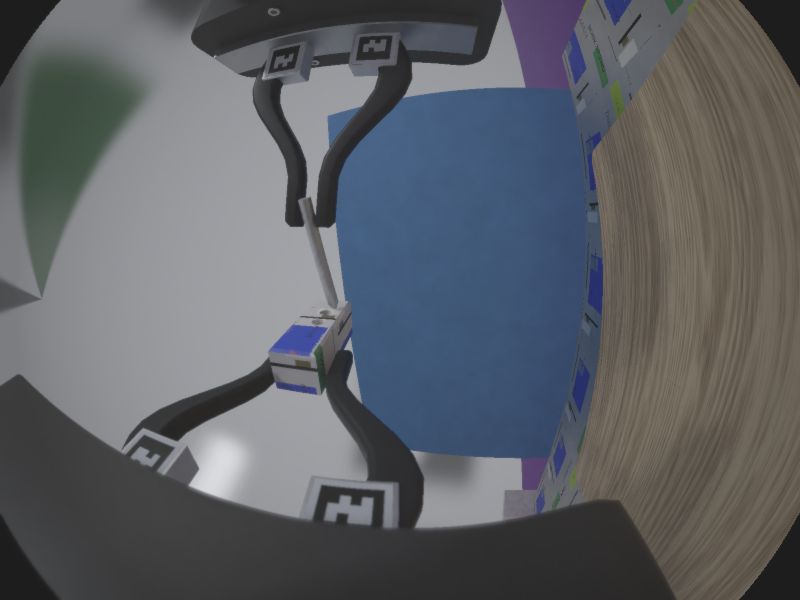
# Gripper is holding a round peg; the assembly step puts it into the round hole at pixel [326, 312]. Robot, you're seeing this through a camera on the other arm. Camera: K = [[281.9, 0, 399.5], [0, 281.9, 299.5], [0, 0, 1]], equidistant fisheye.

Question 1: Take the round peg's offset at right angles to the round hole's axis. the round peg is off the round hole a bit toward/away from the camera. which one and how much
away, 2 mm
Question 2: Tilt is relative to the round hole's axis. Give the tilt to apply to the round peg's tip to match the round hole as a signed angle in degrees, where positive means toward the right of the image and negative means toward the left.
-12°
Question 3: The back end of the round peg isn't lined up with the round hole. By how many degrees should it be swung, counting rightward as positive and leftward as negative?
+12°
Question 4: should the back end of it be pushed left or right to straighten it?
right
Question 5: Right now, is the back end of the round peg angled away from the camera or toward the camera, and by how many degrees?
Toward the camera, 8 degrees
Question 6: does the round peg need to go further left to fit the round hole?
yes
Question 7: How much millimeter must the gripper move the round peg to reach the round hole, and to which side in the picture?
4 mm to the left
